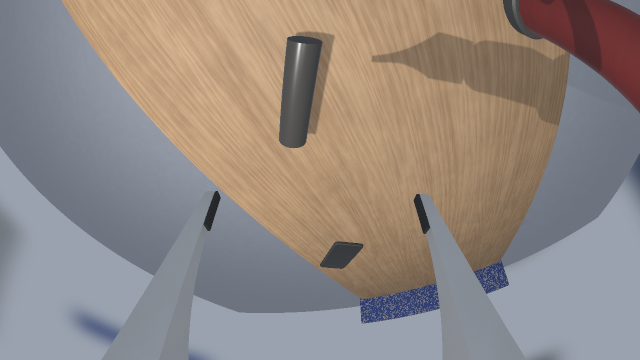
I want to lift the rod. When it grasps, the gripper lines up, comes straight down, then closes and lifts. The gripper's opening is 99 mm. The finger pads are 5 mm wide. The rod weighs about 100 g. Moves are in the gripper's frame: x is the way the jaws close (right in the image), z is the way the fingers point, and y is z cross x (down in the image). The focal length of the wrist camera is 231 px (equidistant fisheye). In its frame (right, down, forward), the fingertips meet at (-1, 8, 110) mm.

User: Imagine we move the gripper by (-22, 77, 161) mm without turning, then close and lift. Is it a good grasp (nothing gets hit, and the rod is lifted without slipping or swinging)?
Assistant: Yes.
